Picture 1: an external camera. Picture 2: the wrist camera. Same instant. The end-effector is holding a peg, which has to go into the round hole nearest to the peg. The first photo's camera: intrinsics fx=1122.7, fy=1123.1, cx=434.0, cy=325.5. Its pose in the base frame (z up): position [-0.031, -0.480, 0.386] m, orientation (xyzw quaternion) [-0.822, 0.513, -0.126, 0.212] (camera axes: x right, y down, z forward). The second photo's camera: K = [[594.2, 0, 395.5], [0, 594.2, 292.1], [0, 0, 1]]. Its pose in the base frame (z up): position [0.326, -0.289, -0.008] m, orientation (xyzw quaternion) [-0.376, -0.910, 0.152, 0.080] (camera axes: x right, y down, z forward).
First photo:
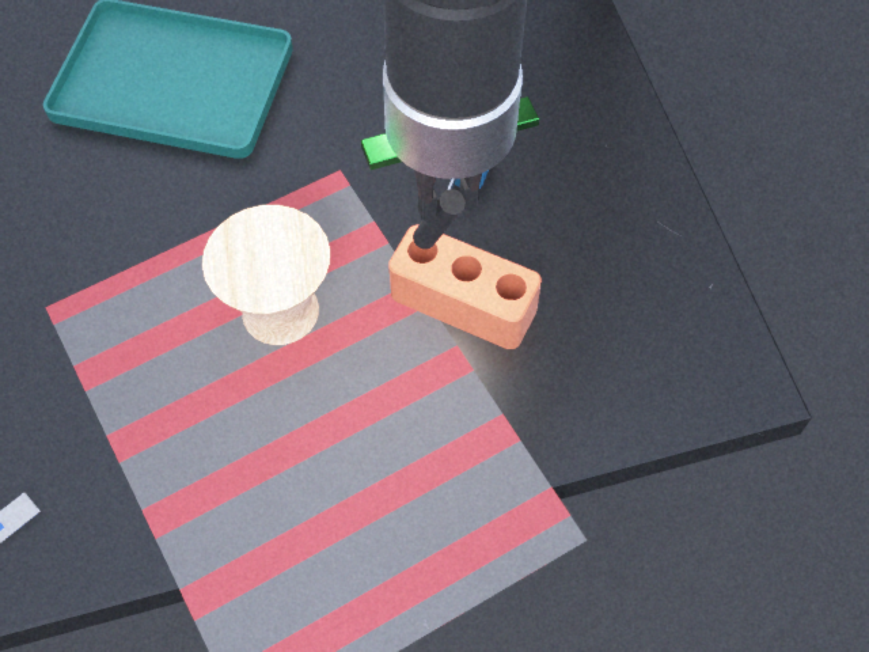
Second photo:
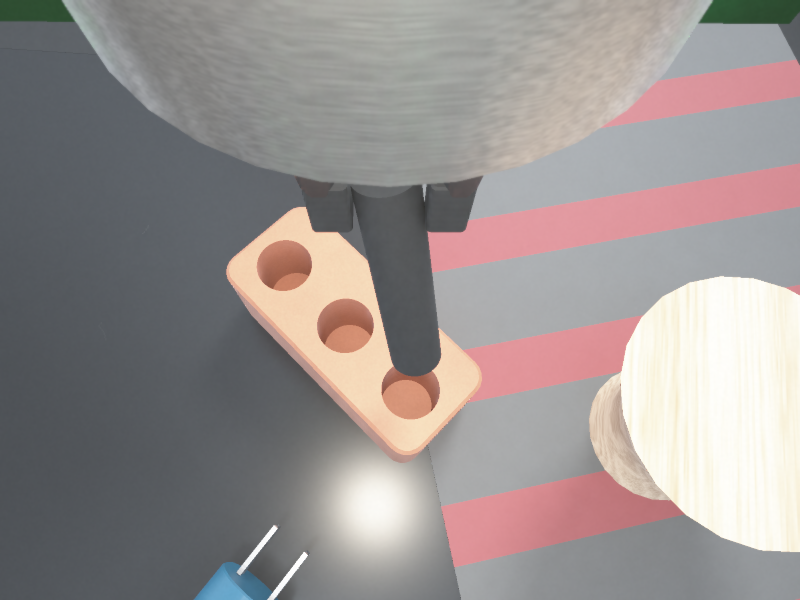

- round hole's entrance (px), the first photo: [422, 250]
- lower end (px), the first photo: [424, 237]
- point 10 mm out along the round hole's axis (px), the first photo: [422, 241]
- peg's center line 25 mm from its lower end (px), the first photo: [434, 224]
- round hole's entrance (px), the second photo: [410, 389]
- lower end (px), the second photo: [415, 354]
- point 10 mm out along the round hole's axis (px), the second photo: [412, 383]
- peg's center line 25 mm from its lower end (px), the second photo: [406, 299]
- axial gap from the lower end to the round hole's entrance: 22.9 mm
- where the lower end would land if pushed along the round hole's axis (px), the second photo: [411, 371]
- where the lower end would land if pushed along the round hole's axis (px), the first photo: [425, 258]
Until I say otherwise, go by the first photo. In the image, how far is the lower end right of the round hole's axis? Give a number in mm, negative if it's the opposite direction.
1.4
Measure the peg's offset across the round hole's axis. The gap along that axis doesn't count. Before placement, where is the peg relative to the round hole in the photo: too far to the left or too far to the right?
It's too far to the right.
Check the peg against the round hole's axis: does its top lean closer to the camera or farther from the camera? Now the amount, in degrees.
16° closer
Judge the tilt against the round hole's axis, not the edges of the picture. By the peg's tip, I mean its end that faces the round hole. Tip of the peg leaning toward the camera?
No
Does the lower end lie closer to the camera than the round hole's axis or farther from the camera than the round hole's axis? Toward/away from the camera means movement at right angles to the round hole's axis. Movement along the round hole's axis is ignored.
closer
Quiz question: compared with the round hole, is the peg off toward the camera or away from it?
Toward it
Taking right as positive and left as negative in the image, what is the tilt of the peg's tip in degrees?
-14°
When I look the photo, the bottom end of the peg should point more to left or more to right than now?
right
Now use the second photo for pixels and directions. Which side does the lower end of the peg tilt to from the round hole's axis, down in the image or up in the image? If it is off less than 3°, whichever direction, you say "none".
down
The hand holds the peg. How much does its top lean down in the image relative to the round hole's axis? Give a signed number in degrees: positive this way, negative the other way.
-19
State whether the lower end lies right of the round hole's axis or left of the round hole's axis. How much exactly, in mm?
0.3 mm right
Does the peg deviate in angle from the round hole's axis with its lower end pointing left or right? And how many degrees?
9° right
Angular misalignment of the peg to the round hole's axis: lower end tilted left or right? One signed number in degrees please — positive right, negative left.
9
